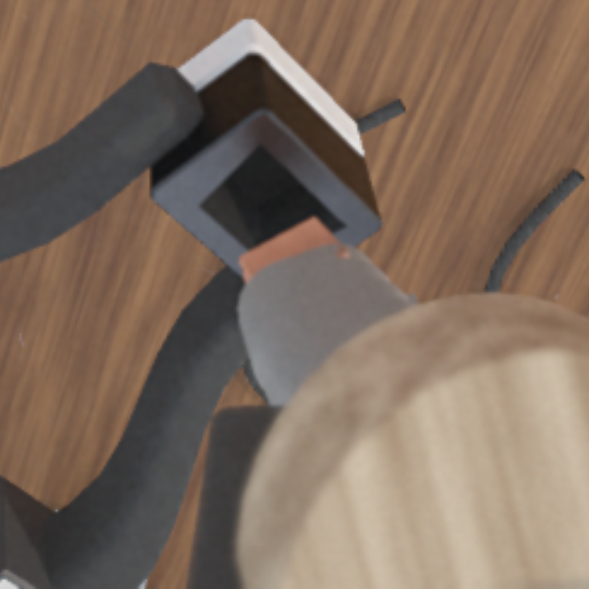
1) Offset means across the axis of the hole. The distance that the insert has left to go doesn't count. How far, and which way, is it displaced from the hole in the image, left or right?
1.0 mm right
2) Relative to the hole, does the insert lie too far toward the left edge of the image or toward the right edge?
It lies too far toward the right edge.
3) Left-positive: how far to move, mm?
1.0 mm
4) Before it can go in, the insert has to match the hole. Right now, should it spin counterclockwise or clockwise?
counterclockwise
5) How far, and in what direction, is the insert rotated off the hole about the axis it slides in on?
27 degrees clockwise
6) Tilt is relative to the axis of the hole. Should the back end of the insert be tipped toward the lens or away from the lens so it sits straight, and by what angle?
Away from the lens, 22°
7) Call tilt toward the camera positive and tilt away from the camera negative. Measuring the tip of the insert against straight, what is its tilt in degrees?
-22°
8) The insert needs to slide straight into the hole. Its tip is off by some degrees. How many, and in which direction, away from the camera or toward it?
22 degrees, away from the camera.
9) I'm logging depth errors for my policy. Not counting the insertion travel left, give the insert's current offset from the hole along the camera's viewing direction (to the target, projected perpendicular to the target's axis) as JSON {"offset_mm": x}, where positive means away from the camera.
{"offset_mm": 1.4}
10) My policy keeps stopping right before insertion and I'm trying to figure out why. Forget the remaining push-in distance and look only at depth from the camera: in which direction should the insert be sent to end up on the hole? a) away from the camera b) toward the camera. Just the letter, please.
b
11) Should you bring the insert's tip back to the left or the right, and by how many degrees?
The right, 10°
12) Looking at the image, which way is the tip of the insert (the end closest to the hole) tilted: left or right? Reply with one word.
left
